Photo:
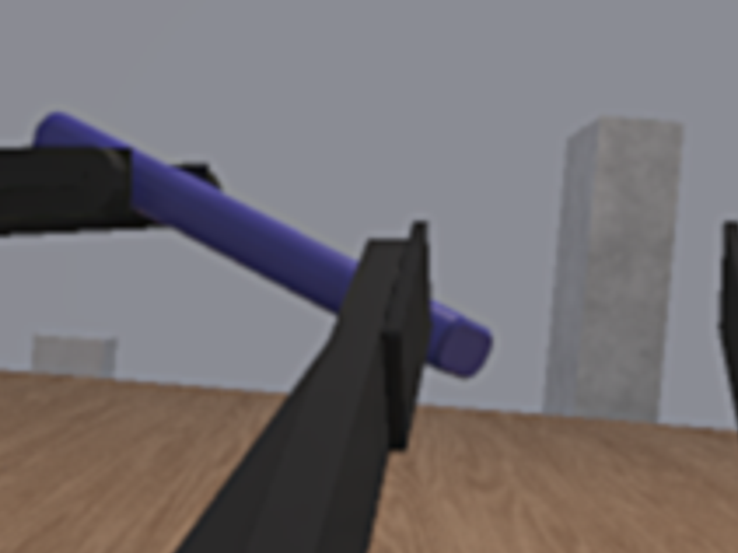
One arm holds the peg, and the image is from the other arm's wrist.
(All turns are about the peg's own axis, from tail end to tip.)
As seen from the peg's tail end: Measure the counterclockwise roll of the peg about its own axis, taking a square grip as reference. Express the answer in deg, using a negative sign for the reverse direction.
+9.1
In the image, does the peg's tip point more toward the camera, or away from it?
Toward
